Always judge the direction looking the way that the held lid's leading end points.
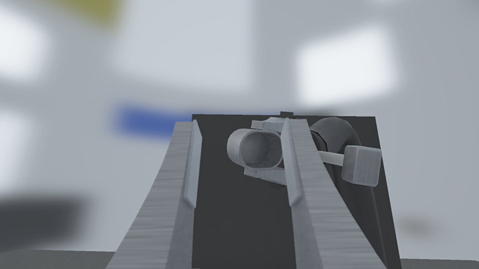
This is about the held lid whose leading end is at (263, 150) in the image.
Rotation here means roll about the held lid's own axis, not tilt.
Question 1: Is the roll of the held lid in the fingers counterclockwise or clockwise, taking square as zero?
clockwise
